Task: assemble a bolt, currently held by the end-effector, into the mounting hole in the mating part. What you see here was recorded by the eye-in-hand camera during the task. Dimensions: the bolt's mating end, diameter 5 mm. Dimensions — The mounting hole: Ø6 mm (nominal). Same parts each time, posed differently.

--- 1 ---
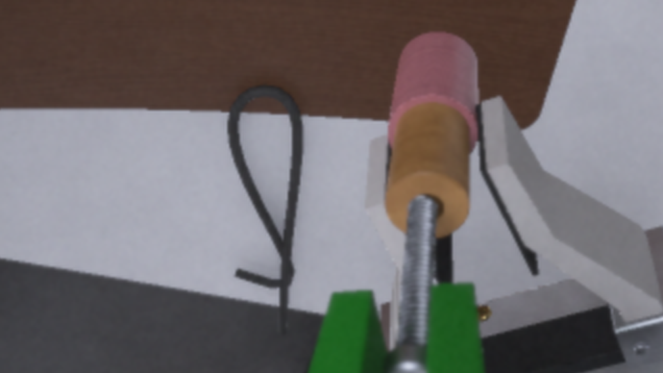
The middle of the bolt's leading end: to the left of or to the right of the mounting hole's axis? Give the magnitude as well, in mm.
Left, 0.8 mm

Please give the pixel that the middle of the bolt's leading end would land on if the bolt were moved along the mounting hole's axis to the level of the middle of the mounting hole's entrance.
(424, 188)

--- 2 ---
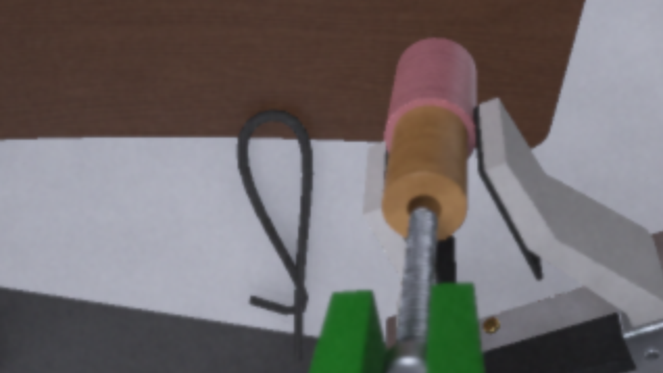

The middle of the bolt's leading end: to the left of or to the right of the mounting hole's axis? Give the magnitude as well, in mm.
0.0 mm

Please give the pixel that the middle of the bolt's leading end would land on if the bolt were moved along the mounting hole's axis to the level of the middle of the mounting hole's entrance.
(424, 209)

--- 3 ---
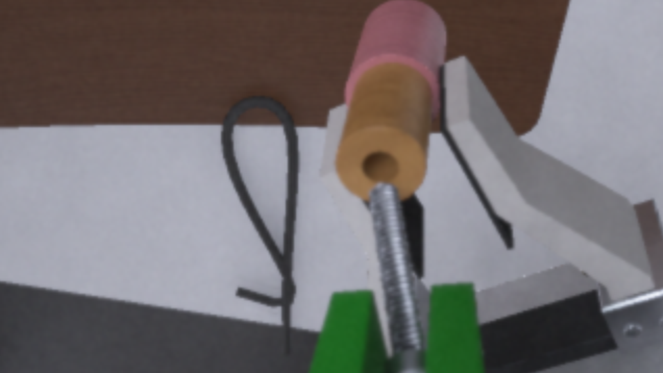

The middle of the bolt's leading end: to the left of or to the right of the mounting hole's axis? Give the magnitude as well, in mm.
Right, 1.1 mm

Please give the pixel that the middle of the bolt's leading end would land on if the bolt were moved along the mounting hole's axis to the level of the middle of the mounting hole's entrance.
(384, 188)

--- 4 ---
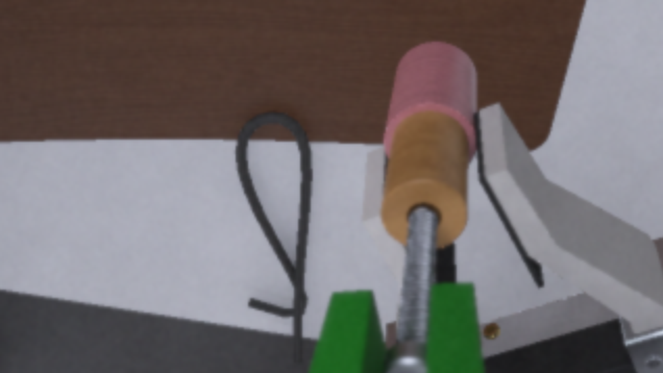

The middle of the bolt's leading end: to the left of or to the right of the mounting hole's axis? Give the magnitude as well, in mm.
Left, 0.1 mm

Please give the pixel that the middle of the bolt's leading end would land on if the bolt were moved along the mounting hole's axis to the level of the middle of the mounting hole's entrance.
(423, 217)

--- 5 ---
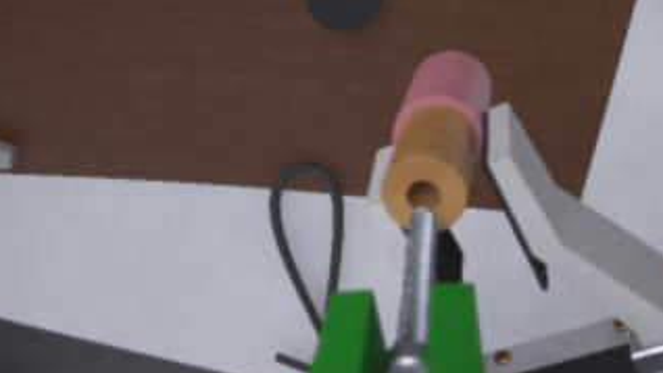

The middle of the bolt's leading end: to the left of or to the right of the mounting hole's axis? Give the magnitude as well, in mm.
Right, 0.9 mm

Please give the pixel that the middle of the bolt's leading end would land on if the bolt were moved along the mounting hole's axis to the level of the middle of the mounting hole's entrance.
(425, 212)

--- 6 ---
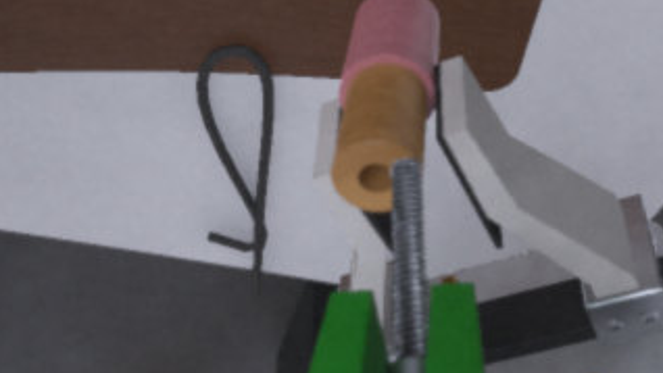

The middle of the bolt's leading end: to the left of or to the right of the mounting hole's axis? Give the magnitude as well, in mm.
Right, 4.5 mm

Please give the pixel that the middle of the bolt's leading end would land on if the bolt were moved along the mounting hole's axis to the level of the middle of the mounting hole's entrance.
(407, 161)

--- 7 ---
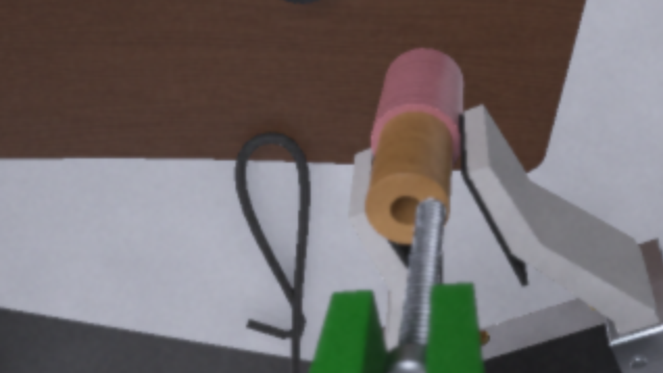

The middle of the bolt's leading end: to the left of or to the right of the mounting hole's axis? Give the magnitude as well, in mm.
Right, 4.1 mm

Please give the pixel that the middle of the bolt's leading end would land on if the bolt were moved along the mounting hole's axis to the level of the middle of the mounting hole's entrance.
(433, 195)

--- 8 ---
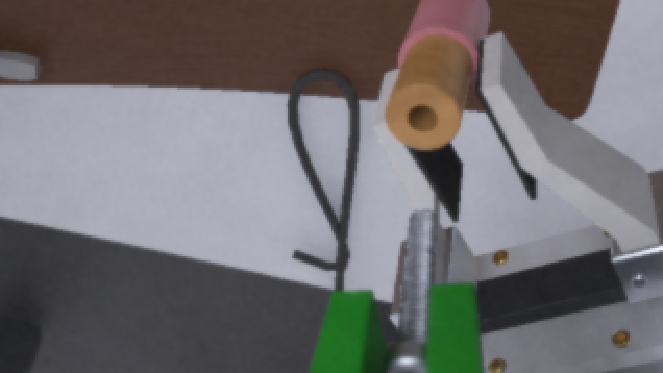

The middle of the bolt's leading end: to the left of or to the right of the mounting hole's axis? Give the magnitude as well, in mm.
Right, 4.7 mm

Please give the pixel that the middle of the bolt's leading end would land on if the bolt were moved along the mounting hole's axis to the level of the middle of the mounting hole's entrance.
(443, 136)
